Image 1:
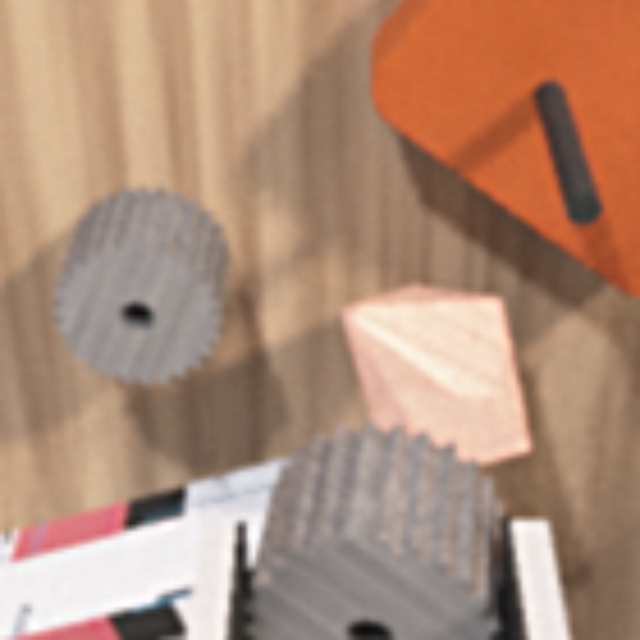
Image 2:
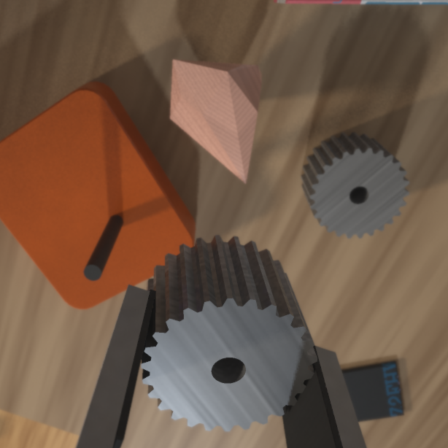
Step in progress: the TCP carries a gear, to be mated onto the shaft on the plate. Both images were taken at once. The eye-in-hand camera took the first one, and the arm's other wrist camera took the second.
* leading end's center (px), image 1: x=386, y=517
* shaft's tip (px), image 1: x=584, y=209
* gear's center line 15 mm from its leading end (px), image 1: x=374, y=603
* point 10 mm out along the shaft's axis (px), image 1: x=595, y=247
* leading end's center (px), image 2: x=216, y=299
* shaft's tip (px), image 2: x=92, y=272
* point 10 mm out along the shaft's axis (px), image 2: x=84, y=291
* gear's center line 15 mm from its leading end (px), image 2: x=224, y=348
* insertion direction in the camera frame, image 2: [0.11, -0.45, 0.89]
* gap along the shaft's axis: 34 mm
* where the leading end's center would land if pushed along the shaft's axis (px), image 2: x=217, y=231
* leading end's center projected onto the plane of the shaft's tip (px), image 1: x=380, y=357

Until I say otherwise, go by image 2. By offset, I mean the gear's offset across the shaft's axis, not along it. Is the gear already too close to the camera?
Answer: Yes

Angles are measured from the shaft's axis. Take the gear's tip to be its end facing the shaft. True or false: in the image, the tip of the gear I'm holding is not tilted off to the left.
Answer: False

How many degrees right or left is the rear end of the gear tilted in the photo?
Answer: 6° right.

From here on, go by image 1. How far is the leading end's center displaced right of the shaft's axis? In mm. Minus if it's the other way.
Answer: -31

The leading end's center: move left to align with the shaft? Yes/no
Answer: no
